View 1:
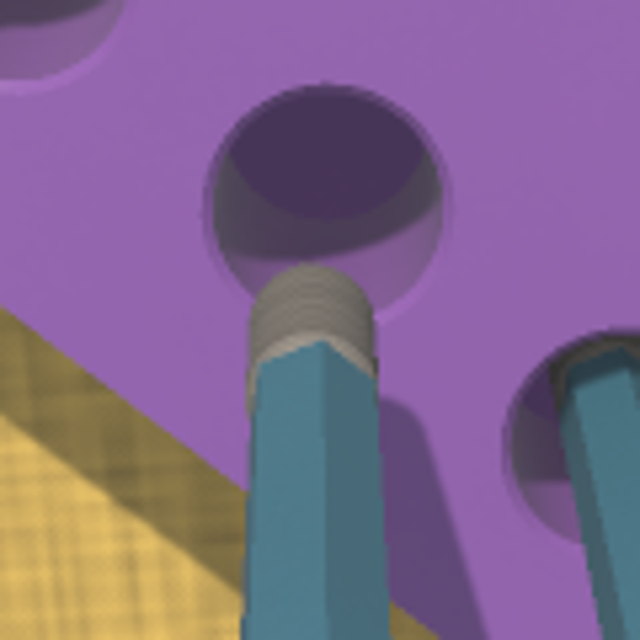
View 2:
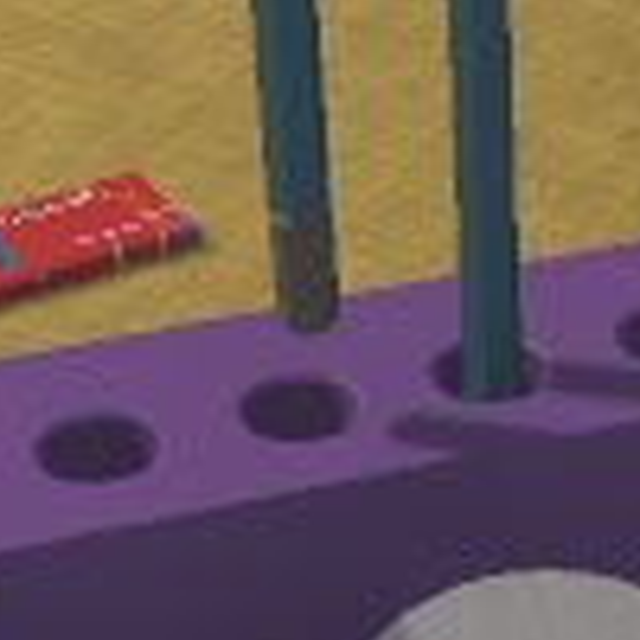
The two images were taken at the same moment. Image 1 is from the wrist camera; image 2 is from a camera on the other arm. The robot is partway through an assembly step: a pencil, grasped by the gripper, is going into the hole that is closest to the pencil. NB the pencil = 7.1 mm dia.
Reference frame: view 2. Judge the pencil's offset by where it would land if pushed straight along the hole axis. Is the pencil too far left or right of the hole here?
right
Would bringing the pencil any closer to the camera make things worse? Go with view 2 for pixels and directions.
Yes
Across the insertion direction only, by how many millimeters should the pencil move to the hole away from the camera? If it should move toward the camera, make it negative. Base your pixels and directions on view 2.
+3 mm
